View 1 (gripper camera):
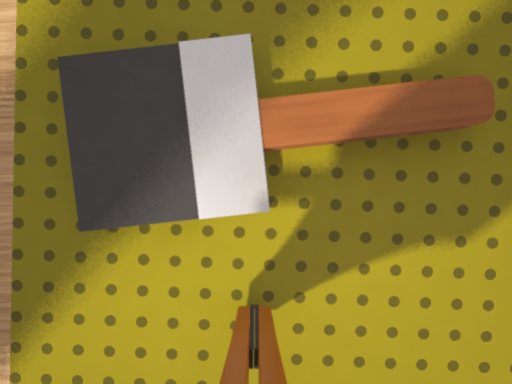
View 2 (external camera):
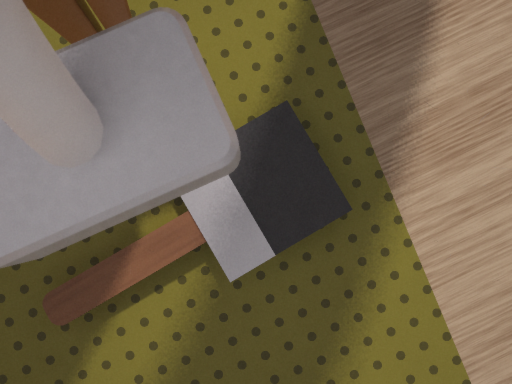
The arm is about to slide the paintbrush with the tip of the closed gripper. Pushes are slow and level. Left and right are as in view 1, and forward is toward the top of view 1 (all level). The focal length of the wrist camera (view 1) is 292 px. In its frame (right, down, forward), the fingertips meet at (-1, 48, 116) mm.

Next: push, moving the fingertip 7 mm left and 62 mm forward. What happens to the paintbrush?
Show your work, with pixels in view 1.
The push goes from (254, 313) to (236, 157).
In view 1, it goes mostly up.
The center of mass is at (232, 129).
The push's line passes through the center of mass.
Pushing up, through the center of mass, slides it with almost no turn.
Answer: It slides along with almost no turn.
